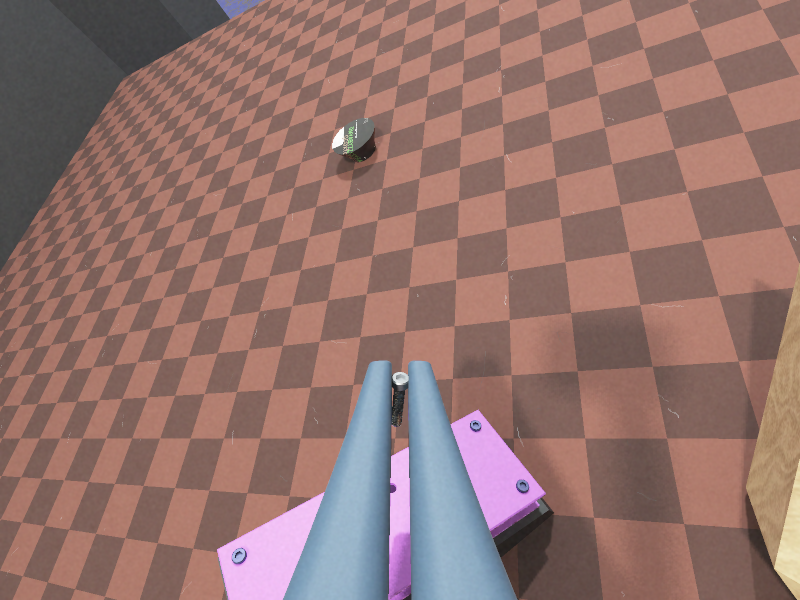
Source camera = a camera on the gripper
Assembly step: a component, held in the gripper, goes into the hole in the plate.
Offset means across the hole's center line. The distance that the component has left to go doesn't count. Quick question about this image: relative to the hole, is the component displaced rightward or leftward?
It's displaced rightward.
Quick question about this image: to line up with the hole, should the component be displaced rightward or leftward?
It should be displaced leftward.
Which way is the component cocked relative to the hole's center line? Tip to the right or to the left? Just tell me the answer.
left
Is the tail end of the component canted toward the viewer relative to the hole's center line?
no
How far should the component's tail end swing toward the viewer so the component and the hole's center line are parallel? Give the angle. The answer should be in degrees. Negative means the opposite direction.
+10
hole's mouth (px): (391, 487)
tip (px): (396, 422)
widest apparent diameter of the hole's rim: 11 px
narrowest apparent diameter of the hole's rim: 10 px
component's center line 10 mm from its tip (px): (398, 395)
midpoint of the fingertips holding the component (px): (400, 376)
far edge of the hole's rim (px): (391, 482)
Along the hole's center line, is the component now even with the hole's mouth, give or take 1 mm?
no
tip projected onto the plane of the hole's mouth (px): (396, 487)
